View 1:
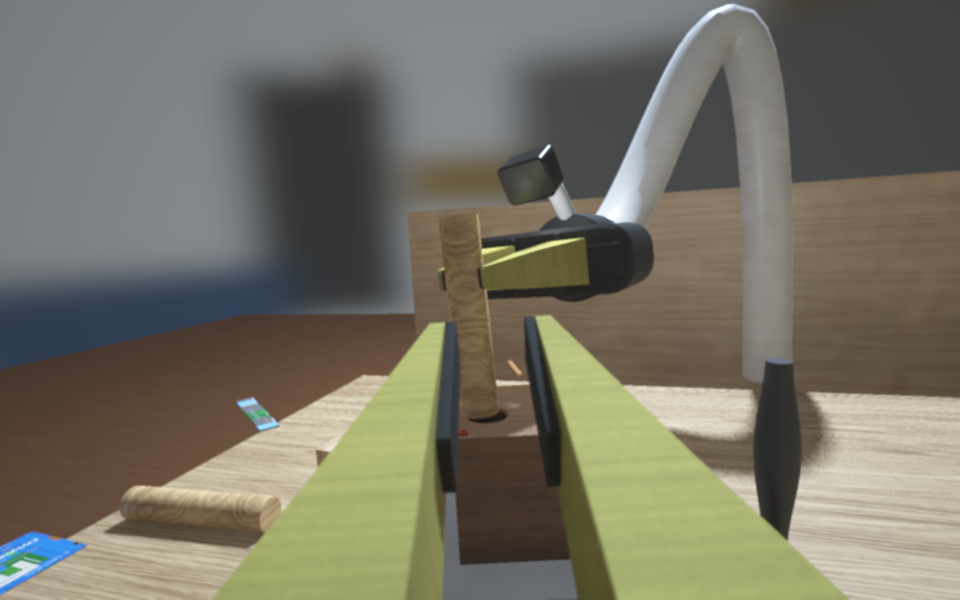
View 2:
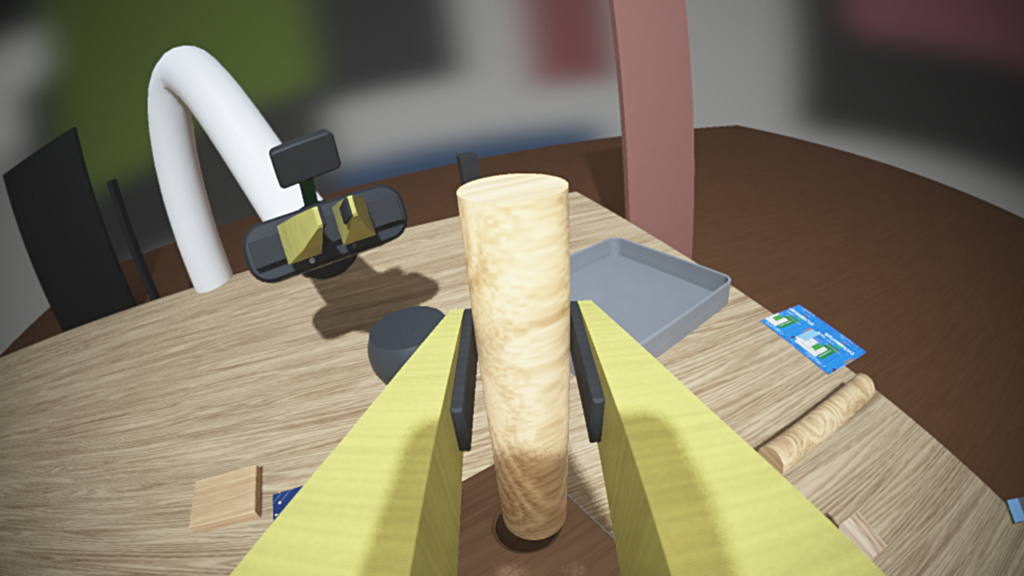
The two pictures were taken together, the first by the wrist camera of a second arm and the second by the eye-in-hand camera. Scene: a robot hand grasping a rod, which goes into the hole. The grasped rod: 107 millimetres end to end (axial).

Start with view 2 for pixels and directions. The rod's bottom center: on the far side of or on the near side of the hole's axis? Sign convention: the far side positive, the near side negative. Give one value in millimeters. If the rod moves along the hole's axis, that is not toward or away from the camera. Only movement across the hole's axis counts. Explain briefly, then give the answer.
View 2: bottom at (534, 513), hole at (526, 523)
View 1: bottom at (480, 411), hole at (487, 415)
Let g be the gap along the axis, d the offset away from view 2's camera, and s the offset to the right in view 2
s ≈ 3.3 mm
In view 2 it looks 2.8 mm out along the axis: 0.52 g + 0.86 d - 0.02 s = 2.8
In view 1 it looks 1.9 mm out along the axis: 0.93 g - 0.32 d + 0.16 s = 1.9
Solving: g = 2.2 mm, d = 2.0 mm
Final answer: 2.0
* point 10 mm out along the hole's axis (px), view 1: (486, 397)
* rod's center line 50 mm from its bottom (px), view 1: (470, 322)
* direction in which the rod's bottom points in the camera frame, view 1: [0.11, 0.99, 0.10]
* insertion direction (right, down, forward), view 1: [0.06, 0.99, 0.13]
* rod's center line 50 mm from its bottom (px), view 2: (527, 409)
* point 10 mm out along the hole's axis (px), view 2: (523, 507)
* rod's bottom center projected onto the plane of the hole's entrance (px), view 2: (535, 516)
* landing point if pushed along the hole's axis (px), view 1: (480, 415)
